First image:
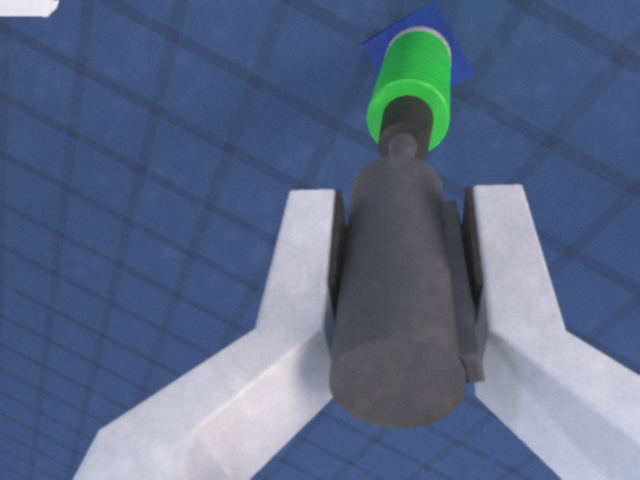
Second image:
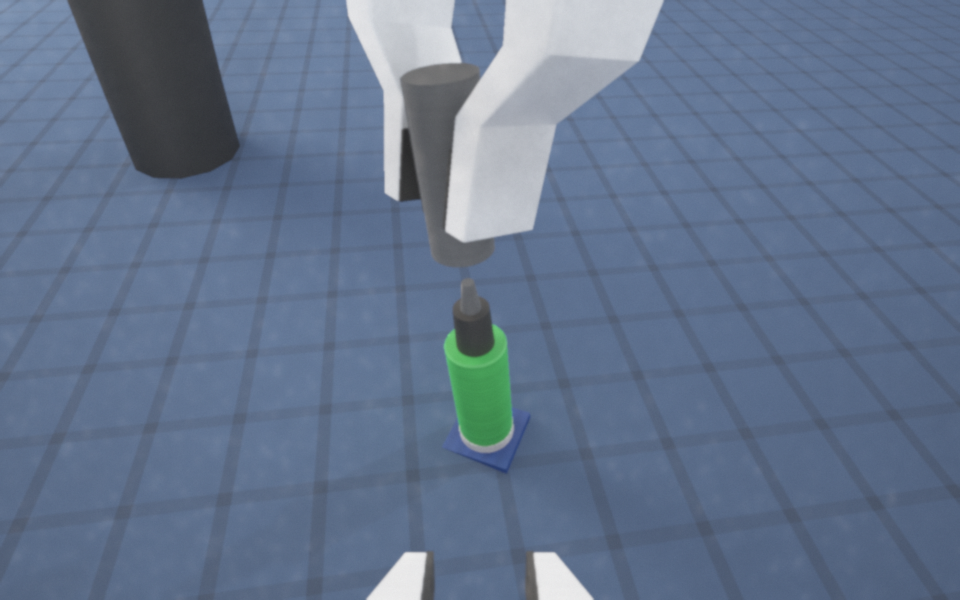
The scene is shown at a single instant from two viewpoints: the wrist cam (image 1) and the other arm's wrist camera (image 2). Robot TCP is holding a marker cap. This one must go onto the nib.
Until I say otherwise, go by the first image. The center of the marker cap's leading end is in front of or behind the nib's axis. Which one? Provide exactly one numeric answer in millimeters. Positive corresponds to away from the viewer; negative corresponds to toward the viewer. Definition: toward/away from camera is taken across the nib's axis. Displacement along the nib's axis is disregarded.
0
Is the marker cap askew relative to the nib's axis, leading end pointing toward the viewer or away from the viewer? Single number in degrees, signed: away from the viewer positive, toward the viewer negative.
-2
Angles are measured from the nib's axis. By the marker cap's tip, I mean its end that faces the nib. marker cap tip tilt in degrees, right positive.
-5
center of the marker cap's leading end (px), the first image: (396, 194)
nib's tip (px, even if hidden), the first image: (399, 167)
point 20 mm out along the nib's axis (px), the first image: (391, 216)
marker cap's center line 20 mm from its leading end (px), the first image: (396, 257)
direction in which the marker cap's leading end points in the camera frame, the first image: [0.10, -0.60, 0.80]
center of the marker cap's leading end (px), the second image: (463, 250)
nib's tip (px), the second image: (467, 282)
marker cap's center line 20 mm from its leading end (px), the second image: (454, 184)
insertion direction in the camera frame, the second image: [0.08, 0.73, 0.68]
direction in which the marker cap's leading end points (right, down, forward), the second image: [0.09, 0.79, 0.60]
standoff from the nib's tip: 12 mm
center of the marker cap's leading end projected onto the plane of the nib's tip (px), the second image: (467, 281)
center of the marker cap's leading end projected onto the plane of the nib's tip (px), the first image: (401, 167)
